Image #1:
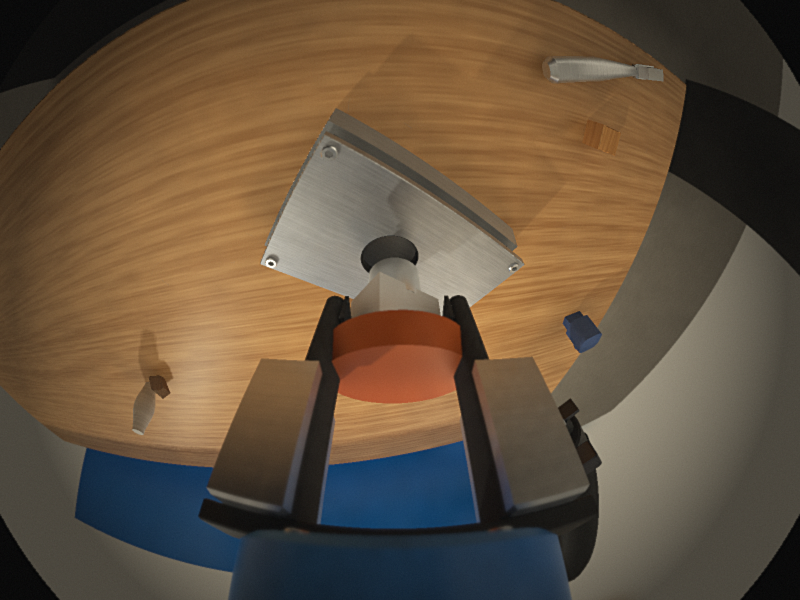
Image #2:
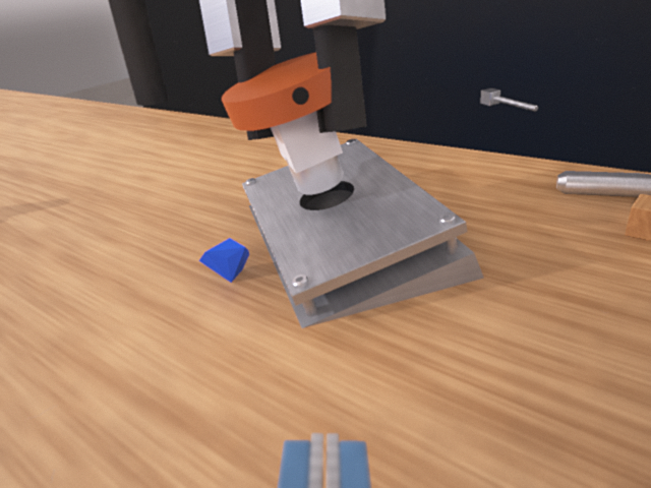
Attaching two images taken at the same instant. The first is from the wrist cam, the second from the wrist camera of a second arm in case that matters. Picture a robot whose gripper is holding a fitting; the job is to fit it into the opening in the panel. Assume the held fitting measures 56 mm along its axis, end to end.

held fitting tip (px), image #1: (393, 274)
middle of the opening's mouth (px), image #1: (389, 258)
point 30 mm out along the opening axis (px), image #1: (394, 304)
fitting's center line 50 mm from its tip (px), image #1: (397, 367)
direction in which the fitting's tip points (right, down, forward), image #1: [-0.04, -0.78, 0.62]
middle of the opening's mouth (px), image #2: (326, 195)
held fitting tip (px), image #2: (321, 182)
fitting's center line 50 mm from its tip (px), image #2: (285, 87)
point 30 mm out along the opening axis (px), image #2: (310, 142)
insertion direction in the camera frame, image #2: [0.27, 0.81, 0.53]
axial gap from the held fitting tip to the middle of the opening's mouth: 9.2 mm
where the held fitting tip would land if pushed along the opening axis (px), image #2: (325, 197)
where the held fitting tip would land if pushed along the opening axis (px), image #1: (392, 262)
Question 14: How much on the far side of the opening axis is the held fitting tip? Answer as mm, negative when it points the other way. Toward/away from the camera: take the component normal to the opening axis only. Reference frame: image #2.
-2.9
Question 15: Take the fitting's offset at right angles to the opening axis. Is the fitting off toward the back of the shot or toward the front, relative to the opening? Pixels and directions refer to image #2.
Toward the front
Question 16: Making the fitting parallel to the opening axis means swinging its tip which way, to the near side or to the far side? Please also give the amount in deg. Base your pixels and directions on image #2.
far side, 1 degree
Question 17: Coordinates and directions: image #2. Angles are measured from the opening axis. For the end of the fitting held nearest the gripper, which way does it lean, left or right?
left
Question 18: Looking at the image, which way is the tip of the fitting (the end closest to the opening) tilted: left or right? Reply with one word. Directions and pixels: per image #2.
right
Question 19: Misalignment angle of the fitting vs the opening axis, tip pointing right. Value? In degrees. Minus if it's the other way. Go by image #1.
3
